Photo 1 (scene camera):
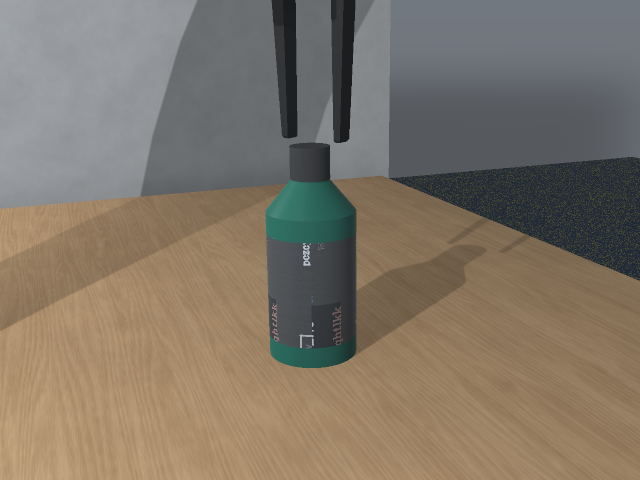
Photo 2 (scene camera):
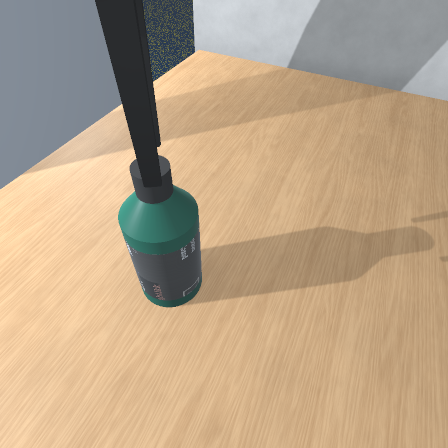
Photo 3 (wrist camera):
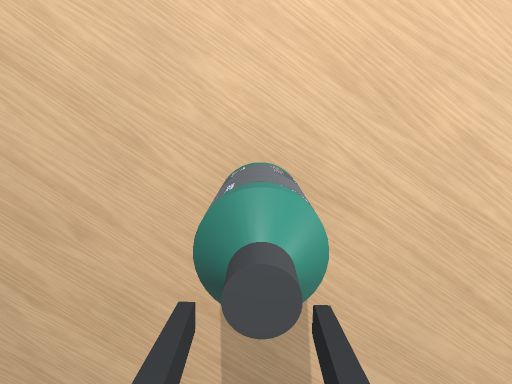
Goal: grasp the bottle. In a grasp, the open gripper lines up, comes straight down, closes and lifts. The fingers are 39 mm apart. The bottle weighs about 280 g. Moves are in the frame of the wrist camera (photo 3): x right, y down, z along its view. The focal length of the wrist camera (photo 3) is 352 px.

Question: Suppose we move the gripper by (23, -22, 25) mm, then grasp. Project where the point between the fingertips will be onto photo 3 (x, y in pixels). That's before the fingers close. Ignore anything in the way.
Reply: (310, 240)

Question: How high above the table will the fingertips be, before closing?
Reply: 127 mm

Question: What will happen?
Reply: A finger hits the bottle on the way in.

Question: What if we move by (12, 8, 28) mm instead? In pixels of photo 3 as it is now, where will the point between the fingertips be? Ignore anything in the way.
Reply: (283, 311)

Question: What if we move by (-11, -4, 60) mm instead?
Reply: (232, 265)
